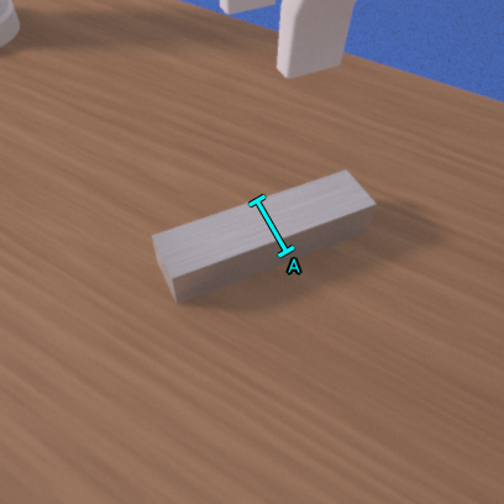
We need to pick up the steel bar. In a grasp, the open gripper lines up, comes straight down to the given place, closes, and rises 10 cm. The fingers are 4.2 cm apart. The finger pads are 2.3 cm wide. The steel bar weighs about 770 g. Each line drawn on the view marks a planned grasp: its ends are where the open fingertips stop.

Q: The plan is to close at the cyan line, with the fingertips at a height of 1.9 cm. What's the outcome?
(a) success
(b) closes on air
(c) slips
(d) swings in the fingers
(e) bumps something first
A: a
